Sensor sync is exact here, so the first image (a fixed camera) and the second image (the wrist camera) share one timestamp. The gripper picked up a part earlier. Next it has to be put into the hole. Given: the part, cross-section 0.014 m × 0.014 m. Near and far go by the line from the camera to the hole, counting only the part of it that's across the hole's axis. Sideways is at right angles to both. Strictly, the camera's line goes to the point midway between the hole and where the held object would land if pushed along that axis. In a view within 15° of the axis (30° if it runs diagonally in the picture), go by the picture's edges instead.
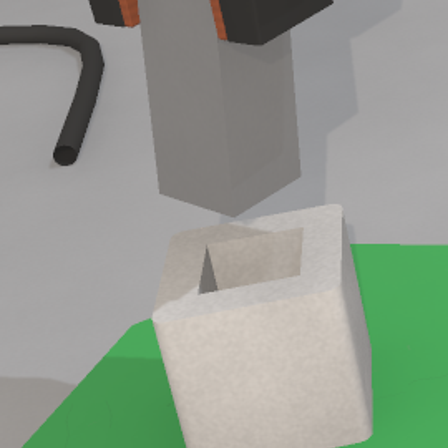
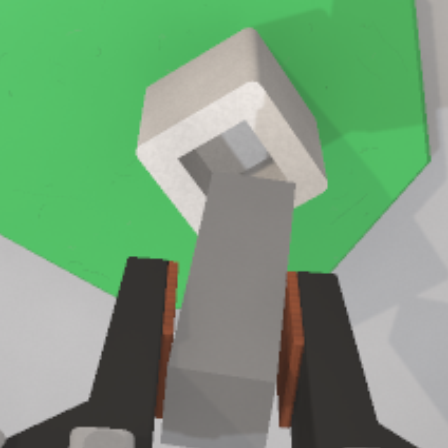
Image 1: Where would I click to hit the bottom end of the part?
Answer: (231, 185)
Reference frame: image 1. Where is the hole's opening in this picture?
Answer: (252, 259)
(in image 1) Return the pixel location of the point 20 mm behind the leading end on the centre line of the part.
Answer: (219, 58)
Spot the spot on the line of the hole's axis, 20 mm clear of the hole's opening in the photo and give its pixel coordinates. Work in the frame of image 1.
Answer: (223, 137)
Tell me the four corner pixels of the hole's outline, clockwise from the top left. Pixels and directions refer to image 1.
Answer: (206, 244), (303, 226), (300, 275), (197, 294)
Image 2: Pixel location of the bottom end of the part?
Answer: (249, 211)
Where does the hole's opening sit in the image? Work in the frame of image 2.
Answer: (232, 169)
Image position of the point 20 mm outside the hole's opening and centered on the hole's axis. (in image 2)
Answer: (234, 228)
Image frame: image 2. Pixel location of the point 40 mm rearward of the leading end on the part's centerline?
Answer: (223, 372)
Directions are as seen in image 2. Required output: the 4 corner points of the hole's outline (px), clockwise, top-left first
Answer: (177, 158), (245, 119), (287, 179), (220, 216)
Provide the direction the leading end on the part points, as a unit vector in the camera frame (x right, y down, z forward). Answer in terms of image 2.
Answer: [0.11, -0.51, 0.85]
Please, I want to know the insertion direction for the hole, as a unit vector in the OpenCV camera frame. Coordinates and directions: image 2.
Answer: [0.00, -0.47, 0.88]
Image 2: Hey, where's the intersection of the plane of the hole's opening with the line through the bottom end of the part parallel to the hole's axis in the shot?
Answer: (248, 180)
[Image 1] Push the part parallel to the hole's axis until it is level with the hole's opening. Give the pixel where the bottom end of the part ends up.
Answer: (246, 249)
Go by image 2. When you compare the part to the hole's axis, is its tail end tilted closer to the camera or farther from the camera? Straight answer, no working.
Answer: Farther
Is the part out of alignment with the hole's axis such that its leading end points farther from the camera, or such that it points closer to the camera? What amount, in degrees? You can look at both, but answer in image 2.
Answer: Closer, 2.6°
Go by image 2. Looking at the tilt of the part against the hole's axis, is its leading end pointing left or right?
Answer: Right
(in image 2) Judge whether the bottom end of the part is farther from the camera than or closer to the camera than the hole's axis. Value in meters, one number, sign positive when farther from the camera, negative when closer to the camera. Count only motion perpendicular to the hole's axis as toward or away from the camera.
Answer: 0.0024
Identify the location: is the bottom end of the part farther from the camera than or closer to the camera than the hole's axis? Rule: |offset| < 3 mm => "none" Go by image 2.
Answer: none
